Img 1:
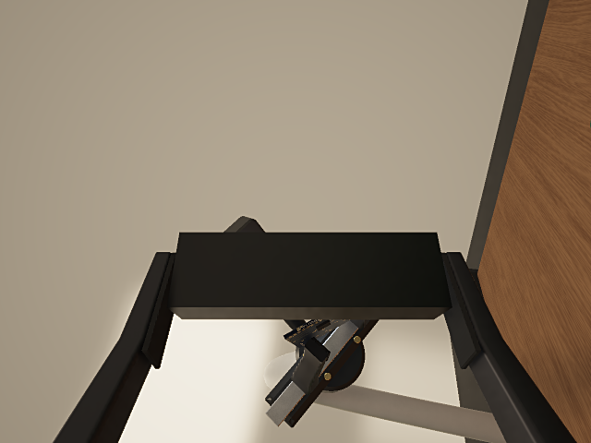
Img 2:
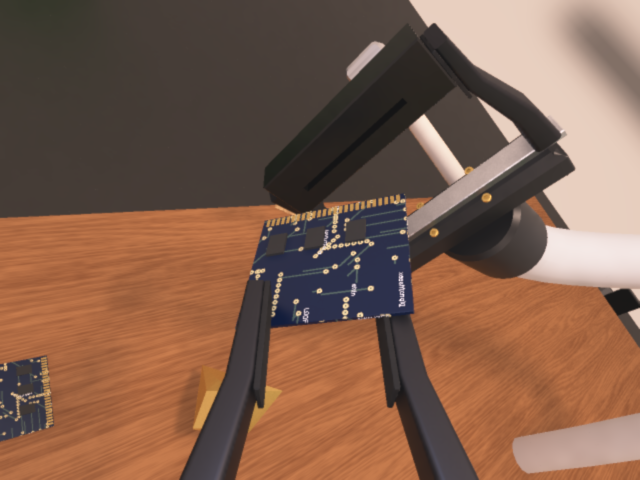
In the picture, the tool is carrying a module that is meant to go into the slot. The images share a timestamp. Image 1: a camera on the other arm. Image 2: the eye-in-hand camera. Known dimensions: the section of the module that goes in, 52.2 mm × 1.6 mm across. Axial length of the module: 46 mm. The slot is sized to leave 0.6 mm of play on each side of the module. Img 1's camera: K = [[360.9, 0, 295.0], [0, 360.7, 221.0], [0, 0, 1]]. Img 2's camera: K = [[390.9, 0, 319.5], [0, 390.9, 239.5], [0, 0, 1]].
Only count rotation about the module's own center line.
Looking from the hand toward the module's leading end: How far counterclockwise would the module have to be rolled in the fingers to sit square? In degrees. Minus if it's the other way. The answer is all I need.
-21
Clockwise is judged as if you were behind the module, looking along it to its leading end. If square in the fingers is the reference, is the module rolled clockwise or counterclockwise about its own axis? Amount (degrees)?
Counterclockwise, 21°
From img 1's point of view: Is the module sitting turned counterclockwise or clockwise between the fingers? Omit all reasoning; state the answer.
Clockwise
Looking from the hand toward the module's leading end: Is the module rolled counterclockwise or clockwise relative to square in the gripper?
Counterclockwise
